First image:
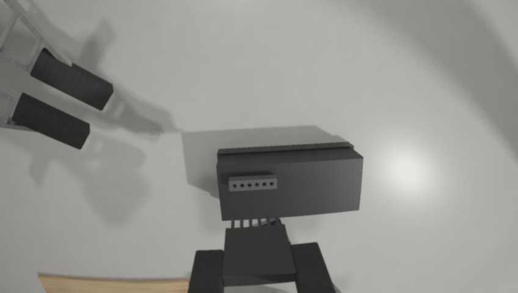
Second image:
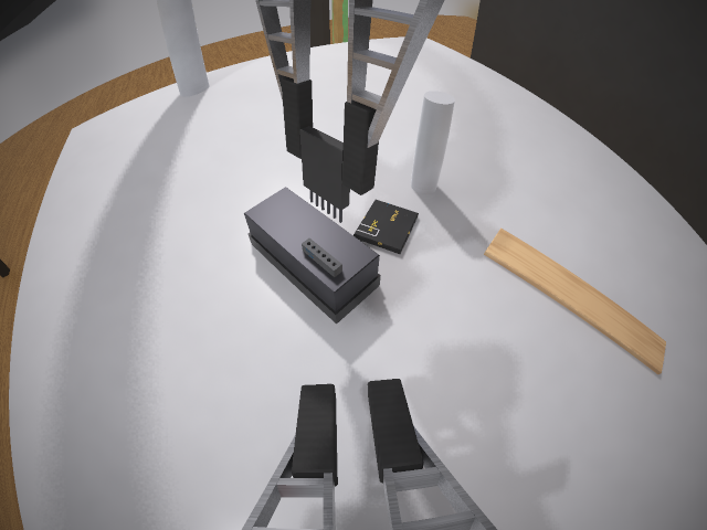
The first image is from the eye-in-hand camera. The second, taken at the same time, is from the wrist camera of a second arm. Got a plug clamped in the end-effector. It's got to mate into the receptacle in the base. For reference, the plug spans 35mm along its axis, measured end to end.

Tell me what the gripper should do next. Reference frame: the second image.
Swing the plug's back end 3° to the left and 3° nearer to the camera, pivoting on its tip. Shift the plug 3.8 mm to the left and 2.8 mm nearer to the camera. Then slide it straight in.
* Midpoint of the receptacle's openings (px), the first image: x=253, y=185
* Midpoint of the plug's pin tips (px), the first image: x=254, y=218
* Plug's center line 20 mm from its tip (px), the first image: x=257, y=250
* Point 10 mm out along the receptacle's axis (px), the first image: x=253, y=193
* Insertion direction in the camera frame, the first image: [-0.04, -0.26, 0.97]
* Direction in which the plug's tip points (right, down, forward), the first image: [-0.05, -0.32, 0.95]
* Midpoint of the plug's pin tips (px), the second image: x=325, y=211
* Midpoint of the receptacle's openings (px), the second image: x=321, y=253
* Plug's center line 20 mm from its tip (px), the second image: x=325, y=171
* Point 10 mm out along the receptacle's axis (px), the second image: x=319, y=239
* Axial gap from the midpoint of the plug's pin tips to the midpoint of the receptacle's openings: 24.2 mm
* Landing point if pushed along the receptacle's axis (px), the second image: x=328, y=248
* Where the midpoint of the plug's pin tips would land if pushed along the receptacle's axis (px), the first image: x=253, y=194
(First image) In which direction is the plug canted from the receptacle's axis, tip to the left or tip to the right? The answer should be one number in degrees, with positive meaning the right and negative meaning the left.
0
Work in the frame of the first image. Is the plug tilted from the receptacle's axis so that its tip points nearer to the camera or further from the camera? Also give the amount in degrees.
4° nearer
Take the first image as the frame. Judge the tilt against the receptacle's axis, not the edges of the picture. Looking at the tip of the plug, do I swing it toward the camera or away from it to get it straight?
Away
